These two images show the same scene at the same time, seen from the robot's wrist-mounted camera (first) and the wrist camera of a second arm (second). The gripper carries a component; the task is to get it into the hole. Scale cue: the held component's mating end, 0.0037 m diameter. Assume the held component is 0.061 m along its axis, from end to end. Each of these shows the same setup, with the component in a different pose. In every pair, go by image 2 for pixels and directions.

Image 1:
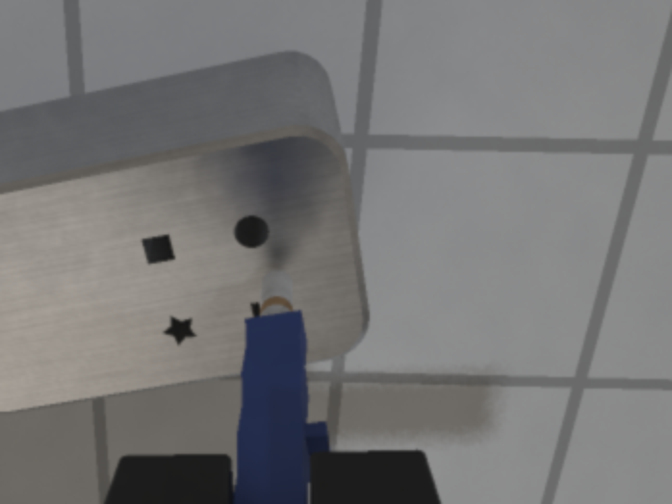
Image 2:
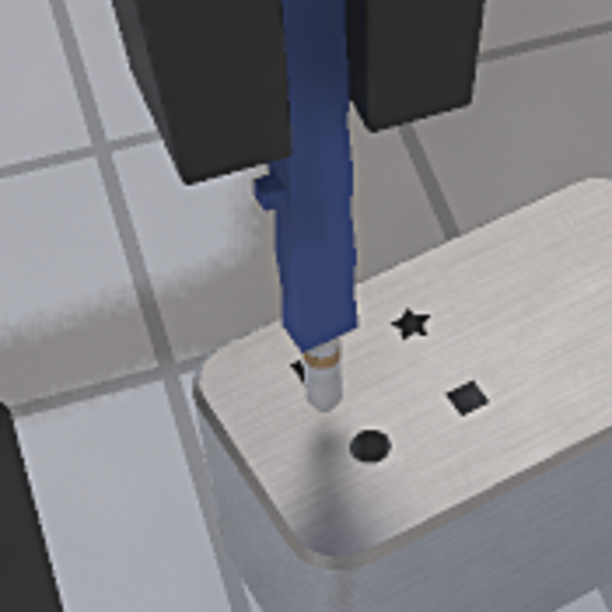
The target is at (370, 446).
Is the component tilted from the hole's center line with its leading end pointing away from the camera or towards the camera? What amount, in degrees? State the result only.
0°
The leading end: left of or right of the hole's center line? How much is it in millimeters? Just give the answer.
Left, 4.1 mm
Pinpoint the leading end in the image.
(324, 405)

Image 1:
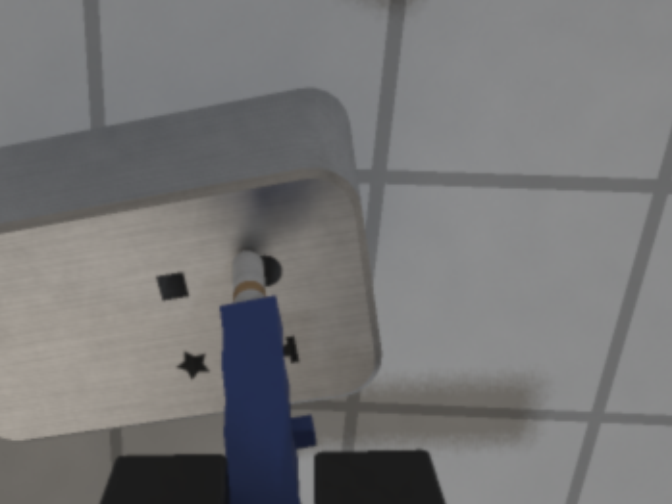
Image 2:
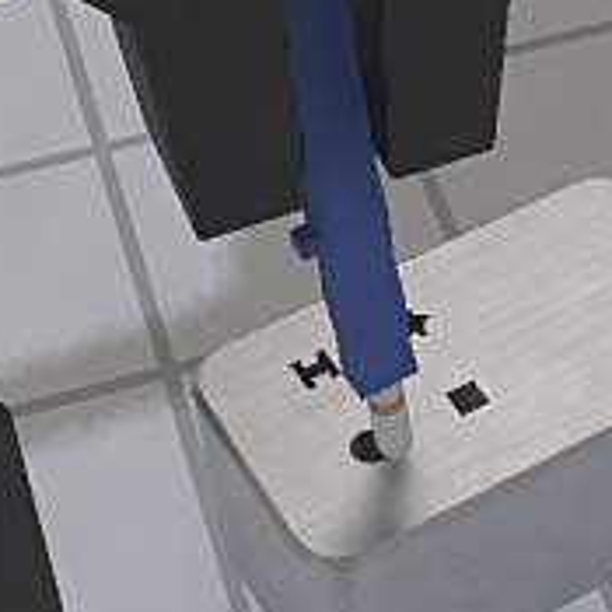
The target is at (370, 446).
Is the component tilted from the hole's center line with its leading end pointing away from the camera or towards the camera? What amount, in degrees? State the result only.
Towards, 2°
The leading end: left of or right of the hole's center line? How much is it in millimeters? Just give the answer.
Right, 2.6 mm
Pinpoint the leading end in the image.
(397, 451)

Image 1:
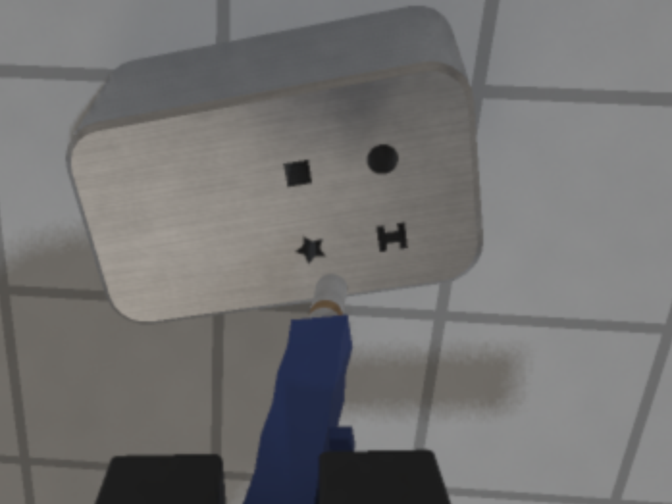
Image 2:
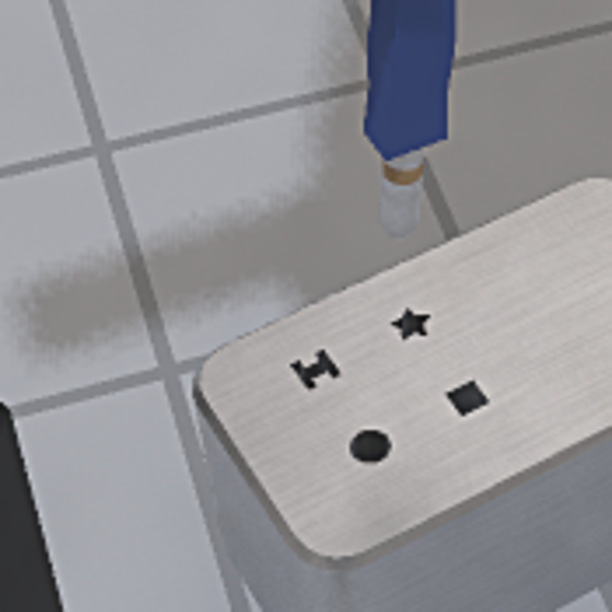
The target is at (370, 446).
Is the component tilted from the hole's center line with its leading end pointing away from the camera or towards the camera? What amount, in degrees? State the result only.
Towards, 1°
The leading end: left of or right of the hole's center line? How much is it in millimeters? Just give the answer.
Right, 4.2 mm
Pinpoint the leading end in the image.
(398, 232)
